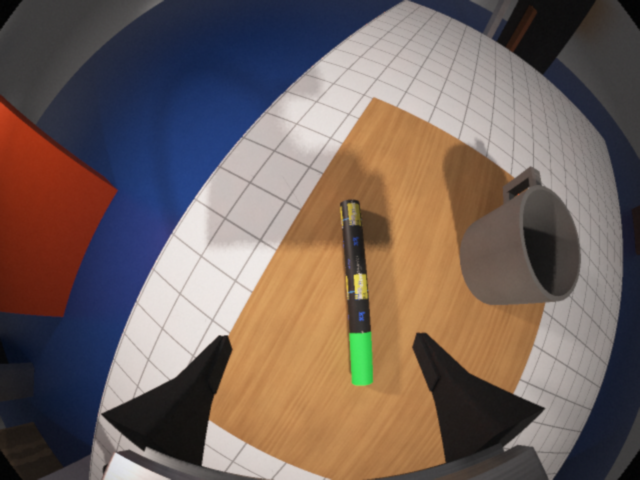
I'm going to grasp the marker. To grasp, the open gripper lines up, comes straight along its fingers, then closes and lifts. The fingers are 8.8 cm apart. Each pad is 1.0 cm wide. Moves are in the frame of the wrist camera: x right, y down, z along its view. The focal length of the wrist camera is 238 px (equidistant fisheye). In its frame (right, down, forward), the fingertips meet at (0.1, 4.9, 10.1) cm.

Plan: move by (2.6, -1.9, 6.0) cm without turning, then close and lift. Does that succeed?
No

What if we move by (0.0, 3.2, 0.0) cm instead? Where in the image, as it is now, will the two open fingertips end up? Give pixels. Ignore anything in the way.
(238, 394) and (405, 392)

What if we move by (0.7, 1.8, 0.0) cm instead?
(248, 374) and (422, 368)

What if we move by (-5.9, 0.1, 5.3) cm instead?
(184, 305) and (298, 312)

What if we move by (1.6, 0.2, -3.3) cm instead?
(243, 386) and (477, 367)
